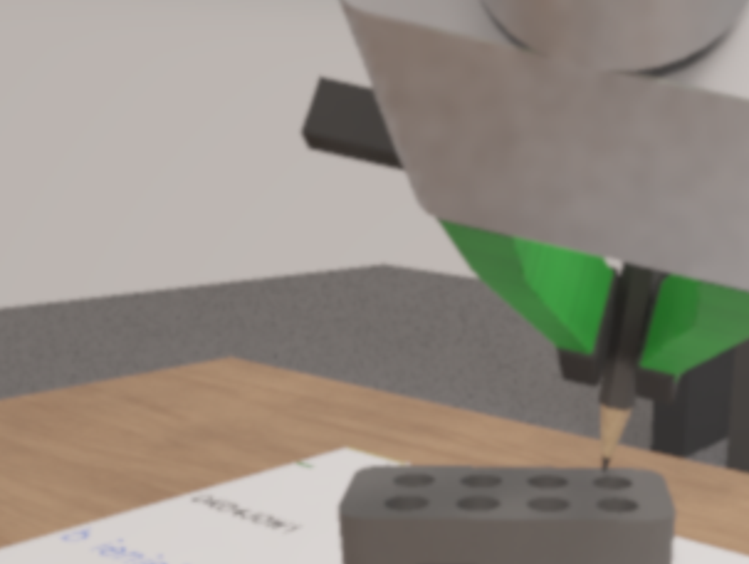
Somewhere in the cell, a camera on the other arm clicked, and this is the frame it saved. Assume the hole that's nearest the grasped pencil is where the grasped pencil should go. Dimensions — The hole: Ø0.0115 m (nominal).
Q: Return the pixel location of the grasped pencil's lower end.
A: [603, 471]

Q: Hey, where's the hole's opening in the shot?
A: [612, 482]

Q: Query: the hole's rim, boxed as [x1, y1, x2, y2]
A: [592, 476, 632, 489]

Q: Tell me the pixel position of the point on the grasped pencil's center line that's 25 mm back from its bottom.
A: [619, 384]

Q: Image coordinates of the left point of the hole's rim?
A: [592, 481]

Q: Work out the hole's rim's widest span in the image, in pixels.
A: 41

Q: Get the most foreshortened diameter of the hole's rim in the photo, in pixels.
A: 13

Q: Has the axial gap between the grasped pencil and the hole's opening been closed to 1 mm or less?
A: No

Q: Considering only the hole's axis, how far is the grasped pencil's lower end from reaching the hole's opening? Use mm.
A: 4.5 mm

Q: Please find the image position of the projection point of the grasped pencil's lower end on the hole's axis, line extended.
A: [613, 467]

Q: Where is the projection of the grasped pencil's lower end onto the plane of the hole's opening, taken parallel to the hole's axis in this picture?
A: [603, 486]

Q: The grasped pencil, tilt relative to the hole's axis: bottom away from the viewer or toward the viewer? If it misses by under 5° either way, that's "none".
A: none

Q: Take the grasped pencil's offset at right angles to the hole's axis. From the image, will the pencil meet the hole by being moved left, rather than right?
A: No

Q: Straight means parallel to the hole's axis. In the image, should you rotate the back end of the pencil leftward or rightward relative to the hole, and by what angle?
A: Leftward, 8°

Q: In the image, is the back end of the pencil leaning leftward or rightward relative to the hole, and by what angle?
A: Rightward, 8°

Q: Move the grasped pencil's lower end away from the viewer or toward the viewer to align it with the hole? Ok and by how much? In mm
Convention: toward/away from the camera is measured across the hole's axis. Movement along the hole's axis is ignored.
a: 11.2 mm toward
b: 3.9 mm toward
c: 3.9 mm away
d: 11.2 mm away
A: c

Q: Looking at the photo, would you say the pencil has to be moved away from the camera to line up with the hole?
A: Yes
